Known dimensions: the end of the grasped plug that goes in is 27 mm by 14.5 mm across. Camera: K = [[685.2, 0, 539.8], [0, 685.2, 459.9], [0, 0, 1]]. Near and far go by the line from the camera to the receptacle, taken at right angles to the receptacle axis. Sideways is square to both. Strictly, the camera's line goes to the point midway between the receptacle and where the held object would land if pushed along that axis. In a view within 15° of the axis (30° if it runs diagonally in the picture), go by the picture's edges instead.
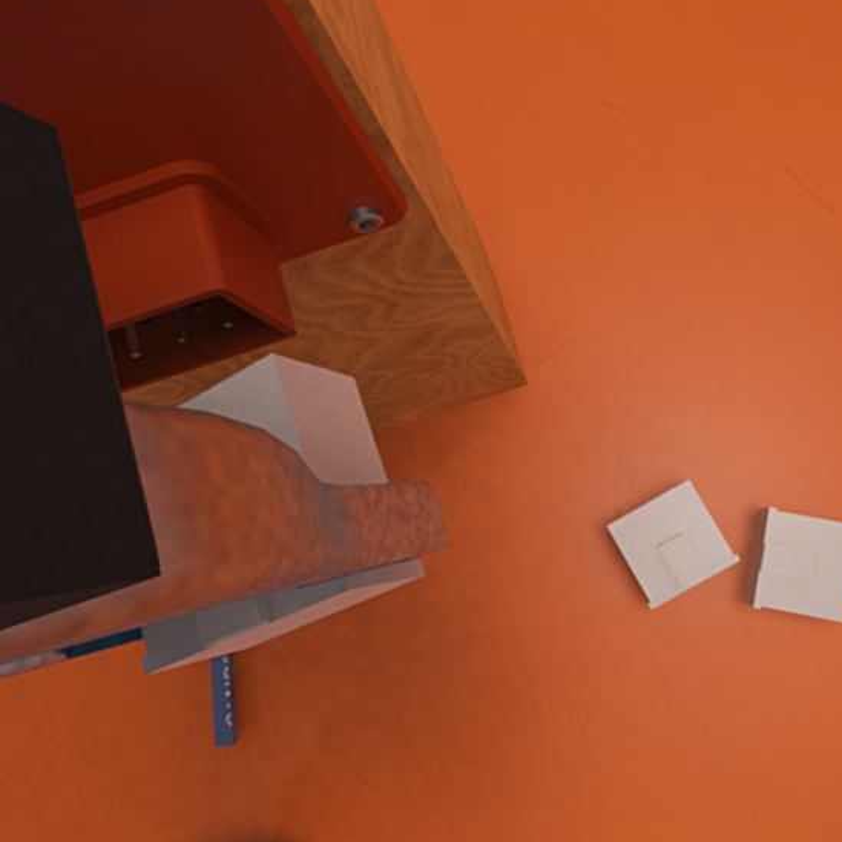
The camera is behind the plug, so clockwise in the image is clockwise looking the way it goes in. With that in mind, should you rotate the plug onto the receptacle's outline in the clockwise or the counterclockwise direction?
Rotate it in the clockwise direction.

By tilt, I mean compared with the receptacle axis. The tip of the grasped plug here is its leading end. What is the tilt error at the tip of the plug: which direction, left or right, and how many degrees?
Left, 2°

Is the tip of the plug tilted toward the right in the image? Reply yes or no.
no

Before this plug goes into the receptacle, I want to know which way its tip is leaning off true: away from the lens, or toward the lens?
Away from the lens

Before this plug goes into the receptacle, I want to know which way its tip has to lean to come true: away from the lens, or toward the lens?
Toward the lens

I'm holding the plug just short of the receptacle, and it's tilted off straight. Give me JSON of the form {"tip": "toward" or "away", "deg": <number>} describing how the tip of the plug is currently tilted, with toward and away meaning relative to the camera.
{"tip": "away", "deg": 5}

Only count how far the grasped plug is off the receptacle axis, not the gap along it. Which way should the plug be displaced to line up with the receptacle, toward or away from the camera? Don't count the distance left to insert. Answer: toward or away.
toward

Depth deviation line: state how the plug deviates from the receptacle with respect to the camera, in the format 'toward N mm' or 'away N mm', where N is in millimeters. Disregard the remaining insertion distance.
away 2.5 mm

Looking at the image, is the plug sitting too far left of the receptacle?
No

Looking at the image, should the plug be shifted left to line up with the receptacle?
Yes

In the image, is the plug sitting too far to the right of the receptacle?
Yes
